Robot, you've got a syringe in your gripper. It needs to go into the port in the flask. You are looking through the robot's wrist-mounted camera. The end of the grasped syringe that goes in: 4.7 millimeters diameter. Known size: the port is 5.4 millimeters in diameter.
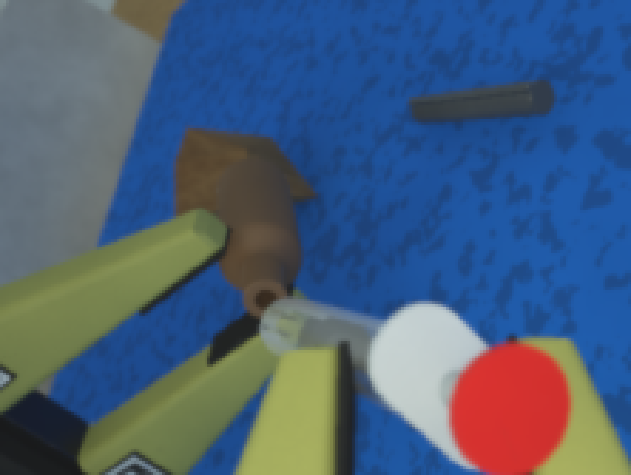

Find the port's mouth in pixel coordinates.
(265, 299)

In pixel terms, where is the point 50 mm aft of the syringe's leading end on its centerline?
(342, 346)

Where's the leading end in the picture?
(270, 319)

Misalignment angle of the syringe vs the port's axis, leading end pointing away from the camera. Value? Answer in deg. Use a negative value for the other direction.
23

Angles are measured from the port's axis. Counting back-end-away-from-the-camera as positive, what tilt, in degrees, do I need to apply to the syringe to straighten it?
23 degrees

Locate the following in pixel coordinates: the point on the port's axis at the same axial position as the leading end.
(268, 322)

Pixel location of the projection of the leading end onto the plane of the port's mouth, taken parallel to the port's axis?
(267, 296)

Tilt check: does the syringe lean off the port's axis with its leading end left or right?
Left

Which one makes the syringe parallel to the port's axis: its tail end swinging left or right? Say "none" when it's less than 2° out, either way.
Left
